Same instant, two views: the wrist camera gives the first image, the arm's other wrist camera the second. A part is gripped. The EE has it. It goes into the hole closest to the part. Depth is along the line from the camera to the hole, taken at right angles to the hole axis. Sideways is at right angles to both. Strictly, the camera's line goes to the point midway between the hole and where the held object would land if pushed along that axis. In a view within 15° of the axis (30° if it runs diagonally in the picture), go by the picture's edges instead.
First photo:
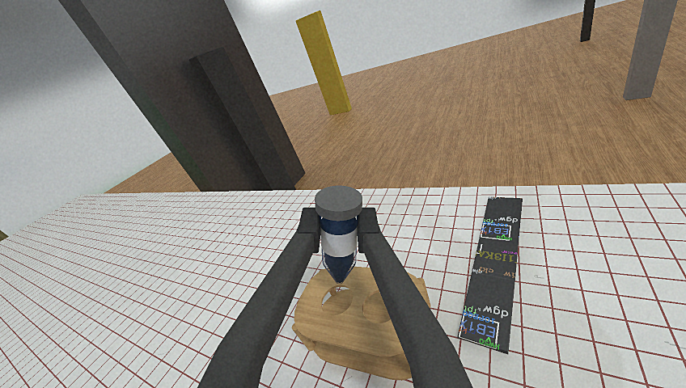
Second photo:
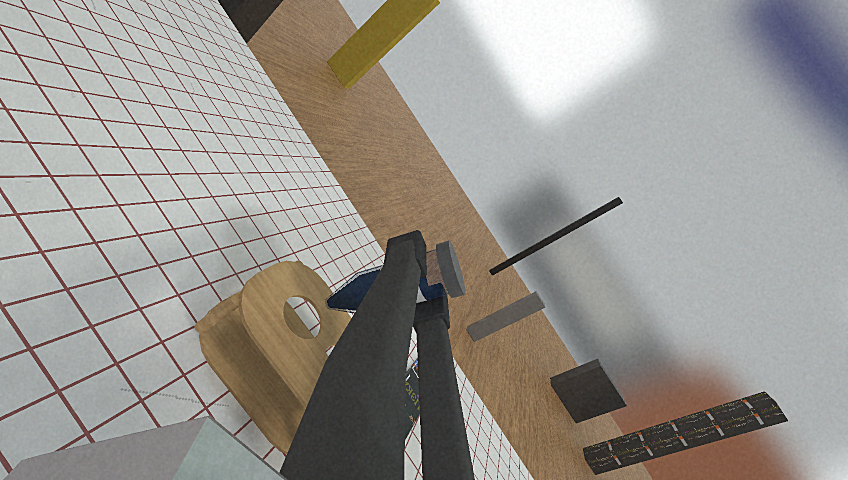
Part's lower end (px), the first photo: (339, 280)
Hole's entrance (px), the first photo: (336, 299)
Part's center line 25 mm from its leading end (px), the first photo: (339, 250)
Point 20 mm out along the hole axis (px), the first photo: (325, 278)
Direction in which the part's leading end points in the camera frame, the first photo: [0.00, 0.85, 0.53]
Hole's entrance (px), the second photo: (303, 316)
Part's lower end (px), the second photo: (328, 303)
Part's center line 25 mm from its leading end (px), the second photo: (379, 289)
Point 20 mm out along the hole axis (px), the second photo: (335, 295)
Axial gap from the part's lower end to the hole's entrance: 8 mm
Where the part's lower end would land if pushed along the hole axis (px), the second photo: (316, 311)
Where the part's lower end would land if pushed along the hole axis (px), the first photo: (343, 288)

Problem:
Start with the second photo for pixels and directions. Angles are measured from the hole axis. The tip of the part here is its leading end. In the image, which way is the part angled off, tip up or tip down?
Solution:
Tip up

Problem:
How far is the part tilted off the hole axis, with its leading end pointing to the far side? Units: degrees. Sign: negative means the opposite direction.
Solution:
-10

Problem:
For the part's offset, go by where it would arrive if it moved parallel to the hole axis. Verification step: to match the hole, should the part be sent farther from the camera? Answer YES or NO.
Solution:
NO

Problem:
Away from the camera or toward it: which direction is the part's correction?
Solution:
Toward the camera.
